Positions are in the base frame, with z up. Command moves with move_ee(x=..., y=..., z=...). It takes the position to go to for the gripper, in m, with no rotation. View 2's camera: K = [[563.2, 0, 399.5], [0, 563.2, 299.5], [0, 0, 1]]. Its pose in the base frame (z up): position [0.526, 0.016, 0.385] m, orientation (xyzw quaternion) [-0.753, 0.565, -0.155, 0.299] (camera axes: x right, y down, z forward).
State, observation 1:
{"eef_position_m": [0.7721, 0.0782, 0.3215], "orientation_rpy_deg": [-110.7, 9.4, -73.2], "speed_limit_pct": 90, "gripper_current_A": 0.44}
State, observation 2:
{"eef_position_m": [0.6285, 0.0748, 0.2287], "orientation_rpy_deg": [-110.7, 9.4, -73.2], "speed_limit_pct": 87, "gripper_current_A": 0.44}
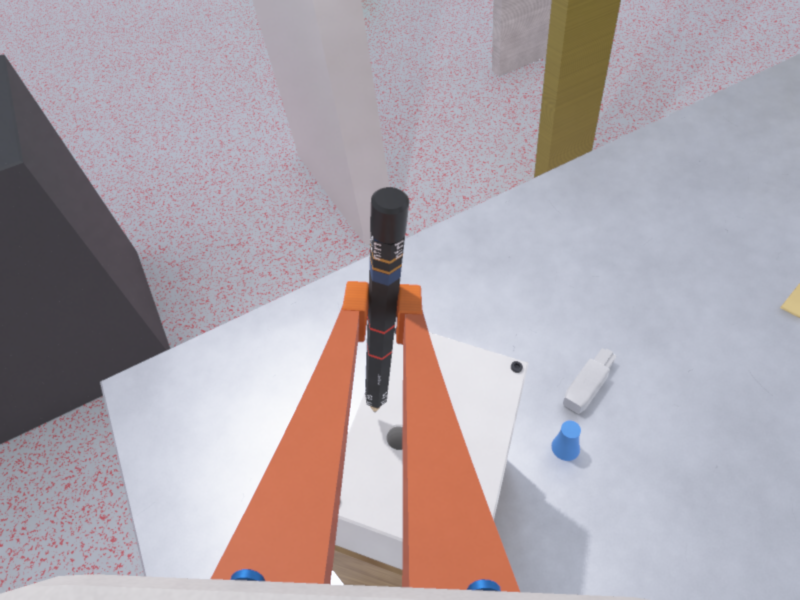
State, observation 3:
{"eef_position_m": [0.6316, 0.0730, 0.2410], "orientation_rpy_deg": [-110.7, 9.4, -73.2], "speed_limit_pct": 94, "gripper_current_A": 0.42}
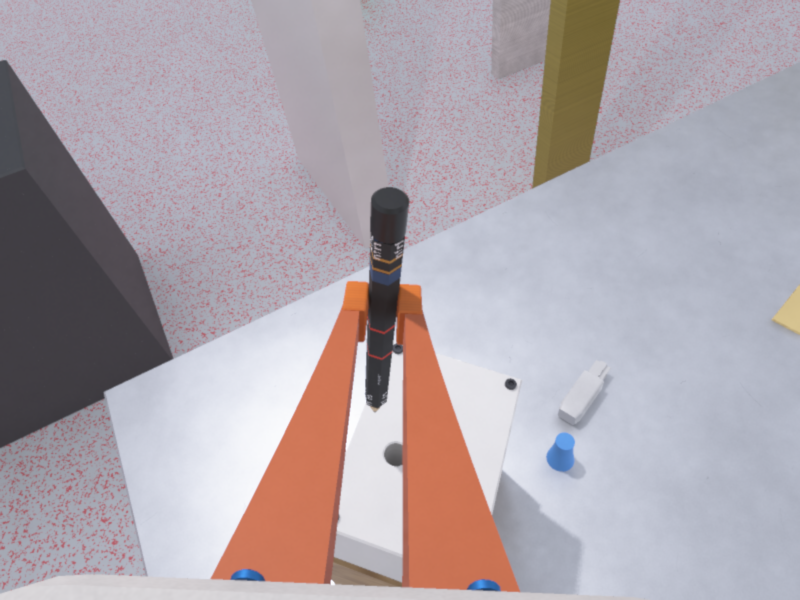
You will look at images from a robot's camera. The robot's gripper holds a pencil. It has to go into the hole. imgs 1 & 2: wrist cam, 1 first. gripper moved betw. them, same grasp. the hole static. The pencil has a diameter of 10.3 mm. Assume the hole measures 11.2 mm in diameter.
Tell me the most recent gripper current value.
0.42 A
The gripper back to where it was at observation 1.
move_ee(x=0.7721, y=0.0782, z=0.3215)
